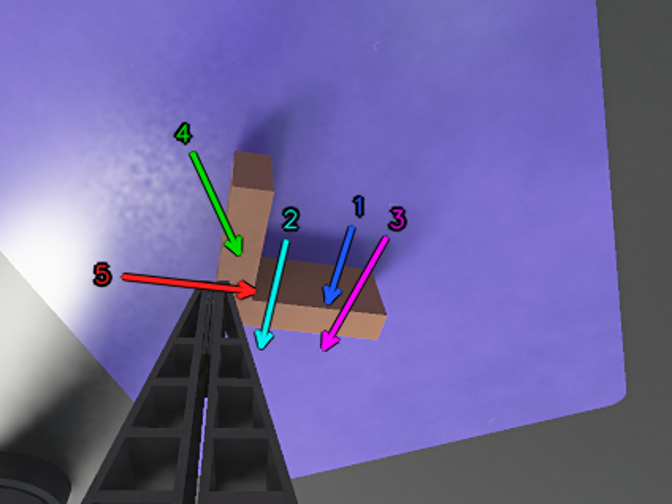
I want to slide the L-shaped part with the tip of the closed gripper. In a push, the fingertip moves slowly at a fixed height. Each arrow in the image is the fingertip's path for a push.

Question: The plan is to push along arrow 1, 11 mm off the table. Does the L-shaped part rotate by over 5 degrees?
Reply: Yes.
